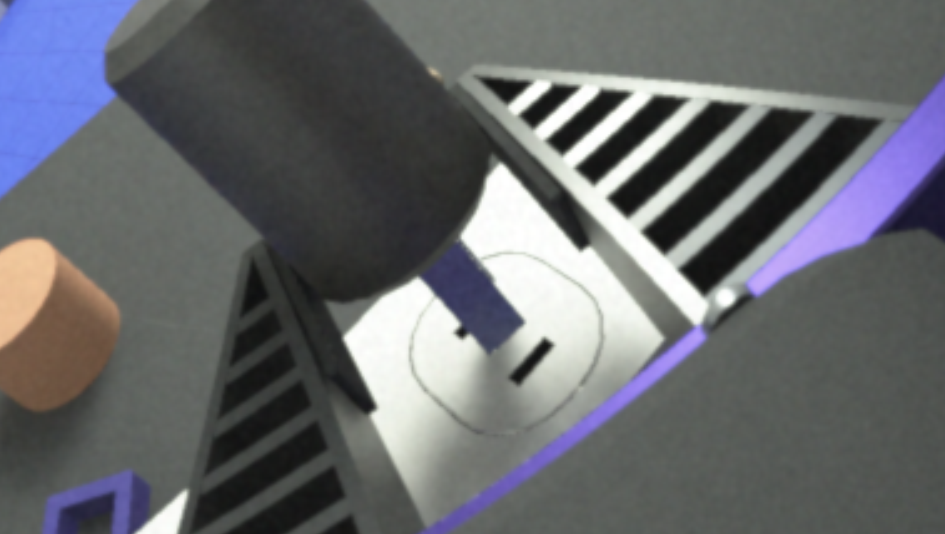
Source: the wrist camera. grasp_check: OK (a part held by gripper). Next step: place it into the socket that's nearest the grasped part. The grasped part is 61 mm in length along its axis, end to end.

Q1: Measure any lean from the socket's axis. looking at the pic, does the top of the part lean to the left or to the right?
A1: left

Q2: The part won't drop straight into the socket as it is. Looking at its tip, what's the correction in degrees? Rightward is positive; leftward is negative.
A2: -5°

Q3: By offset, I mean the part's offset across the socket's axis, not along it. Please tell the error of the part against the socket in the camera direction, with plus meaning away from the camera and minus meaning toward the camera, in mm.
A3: -1.0 mm

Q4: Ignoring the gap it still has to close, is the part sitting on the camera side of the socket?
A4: Yes

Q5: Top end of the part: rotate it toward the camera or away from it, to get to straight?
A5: Toward

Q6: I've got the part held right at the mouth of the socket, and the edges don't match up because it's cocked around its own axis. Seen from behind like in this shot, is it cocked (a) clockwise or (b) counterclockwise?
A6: a

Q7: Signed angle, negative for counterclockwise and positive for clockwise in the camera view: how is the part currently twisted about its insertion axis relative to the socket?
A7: 14°

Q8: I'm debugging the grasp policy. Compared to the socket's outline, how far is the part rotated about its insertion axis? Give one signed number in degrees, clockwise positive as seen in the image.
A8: 14°

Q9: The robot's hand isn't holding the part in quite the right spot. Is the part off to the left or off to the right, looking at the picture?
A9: It's off to the right.

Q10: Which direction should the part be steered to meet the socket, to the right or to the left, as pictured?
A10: It should be steered to the left.

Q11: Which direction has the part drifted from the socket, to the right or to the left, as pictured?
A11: It has drifted to the right.
